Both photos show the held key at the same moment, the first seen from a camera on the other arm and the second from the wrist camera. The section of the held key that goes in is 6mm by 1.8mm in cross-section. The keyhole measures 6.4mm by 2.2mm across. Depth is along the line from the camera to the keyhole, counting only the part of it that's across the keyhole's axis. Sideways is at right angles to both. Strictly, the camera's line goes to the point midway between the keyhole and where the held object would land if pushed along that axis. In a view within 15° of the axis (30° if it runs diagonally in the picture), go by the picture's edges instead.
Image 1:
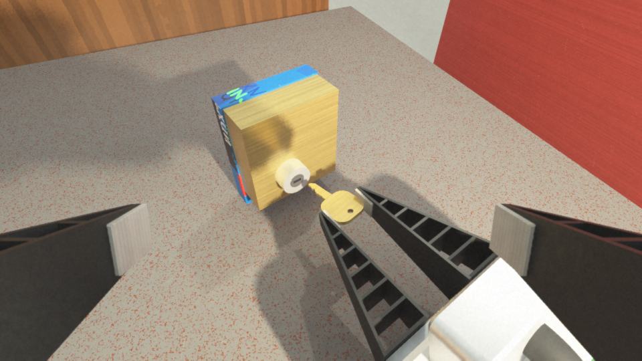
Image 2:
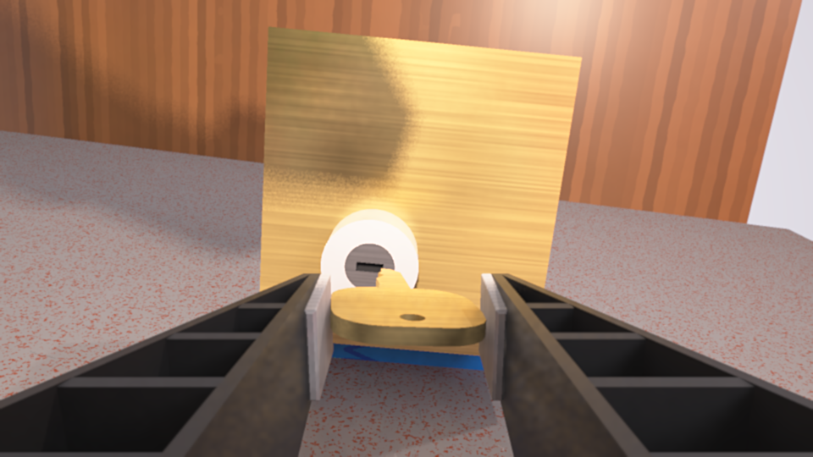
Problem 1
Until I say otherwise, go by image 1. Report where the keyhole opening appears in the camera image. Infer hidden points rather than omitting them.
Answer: (297, 180)
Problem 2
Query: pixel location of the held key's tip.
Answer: (309, 184)
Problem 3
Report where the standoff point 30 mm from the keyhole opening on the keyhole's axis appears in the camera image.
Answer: (321, 206)
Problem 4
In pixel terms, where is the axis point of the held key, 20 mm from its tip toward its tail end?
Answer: (329, 198)
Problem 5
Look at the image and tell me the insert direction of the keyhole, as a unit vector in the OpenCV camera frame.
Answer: [-0.59, -0.59, 0.55]
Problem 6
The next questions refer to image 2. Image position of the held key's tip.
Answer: (384, 272)
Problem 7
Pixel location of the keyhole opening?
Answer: (369, 267)
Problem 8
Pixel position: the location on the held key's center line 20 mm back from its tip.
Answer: (395, 294)
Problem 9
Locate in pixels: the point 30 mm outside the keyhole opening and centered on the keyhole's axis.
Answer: (359, 316)
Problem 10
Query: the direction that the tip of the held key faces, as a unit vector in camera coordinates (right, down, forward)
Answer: [-0.14, -0.13, 0.98]
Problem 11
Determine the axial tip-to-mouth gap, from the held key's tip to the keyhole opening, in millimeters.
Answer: 10
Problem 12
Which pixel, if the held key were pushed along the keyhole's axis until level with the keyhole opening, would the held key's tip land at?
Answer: (386, 259)
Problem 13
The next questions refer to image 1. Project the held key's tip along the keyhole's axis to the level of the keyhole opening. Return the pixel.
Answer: (301, 176)
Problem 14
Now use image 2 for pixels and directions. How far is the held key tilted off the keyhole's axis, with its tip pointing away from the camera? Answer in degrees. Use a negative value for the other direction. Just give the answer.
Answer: 8
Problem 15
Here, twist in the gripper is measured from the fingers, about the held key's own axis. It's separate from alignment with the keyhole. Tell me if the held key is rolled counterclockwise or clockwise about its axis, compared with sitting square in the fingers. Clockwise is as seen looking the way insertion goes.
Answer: Clockwise
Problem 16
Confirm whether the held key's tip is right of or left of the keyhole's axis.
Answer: Right
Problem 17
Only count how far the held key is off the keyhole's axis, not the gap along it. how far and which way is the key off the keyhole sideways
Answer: 4 mm right
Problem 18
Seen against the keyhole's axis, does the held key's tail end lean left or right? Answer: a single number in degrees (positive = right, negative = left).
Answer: 7
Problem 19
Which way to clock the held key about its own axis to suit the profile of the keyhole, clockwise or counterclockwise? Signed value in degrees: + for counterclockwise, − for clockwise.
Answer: -1
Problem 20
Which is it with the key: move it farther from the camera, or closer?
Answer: Move it farther from the camera, 3 mm.
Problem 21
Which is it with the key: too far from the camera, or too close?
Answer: Too close to the camera, 3 mm.
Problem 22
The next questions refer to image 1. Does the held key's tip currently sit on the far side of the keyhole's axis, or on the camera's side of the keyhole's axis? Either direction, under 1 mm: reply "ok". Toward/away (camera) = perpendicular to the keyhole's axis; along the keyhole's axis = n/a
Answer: ok
